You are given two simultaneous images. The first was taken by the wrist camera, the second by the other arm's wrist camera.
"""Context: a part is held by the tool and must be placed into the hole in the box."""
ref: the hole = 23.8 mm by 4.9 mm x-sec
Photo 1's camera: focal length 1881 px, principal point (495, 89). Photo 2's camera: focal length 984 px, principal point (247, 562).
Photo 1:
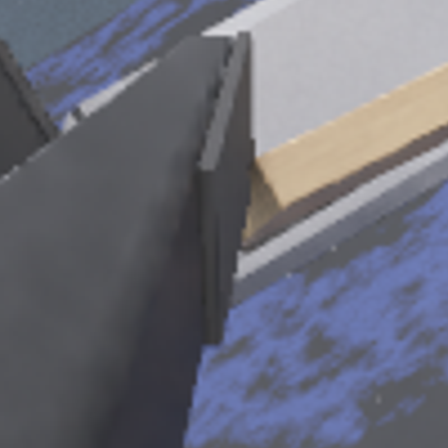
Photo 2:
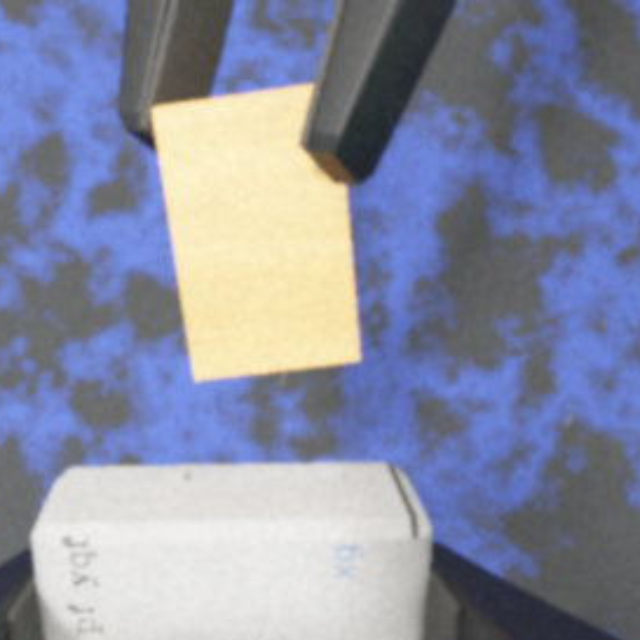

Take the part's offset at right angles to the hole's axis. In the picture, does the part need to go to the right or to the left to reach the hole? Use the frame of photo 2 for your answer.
It needs to go to the left.
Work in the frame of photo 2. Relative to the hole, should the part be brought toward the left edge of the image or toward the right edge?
It should be brought toward the left edge.
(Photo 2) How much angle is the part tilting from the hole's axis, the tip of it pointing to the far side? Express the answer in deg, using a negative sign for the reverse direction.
0
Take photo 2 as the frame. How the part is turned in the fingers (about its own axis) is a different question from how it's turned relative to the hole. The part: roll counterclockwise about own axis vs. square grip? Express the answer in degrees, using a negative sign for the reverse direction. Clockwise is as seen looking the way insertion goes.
28
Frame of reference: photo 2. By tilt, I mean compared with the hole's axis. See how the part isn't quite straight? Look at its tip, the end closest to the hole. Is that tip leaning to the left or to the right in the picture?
Right
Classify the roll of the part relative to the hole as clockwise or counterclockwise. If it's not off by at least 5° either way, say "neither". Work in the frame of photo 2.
neither
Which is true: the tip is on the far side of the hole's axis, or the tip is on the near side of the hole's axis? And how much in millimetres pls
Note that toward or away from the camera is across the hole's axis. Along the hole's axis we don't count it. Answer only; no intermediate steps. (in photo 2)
0.5 mm to the far side
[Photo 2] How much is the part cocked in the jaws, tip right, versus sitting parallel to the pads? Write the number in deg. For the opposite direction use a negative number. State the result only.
11
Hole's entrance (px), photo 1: (331, 177)
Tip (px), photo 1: (327, 177)
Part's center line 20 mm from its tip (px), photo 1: (364, 146)
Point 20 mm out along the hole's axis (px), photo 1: (344, 160)
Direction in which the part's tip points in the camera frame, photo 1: [-0.25, 0.18, 0.95]
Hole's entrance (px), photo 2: (264, 473)
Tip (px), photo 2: (277, 367)
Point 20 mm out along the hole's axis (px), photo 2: (264, 338)
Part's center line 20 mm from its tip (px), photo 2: (259, 220)
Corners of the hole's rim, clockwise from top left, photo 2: (185, 469), (342, 466), (346, 478), (183, 480)
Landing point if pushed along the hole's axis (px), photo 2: (276, 472)
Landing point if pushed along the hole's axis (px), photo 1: (319, 189)
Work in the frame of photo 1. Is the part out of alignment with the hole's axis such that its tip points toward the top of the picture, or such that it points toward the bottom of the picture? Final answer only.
Down
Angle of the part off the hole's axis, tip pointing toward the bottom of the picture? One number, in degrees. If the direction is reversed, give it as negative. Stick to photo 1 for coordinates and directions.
3
